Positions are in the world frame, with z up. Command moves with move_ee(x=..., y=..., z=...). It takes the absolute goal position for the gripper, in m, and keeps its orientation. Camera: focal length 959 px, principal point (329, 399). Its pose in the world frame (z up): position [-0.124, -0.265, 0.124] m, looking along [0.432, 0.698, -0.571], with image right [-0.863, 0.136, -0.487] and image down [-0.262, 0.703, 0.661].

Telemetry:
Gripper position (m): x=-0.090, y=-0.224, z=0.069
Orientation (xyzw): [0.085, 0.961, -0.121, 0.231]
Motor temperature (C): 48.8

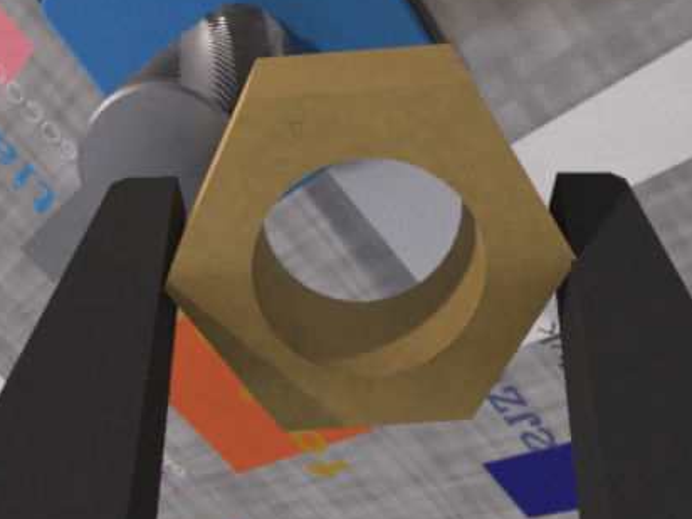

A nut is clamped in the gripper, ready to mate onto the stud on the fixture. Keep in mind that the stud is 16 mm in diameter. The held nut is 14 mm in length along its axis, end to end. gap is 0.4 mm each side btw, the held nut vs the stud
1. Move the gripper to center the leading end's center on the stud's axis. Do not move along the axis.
move_ee(x=-0.074, y=-0.227, z=0.077)
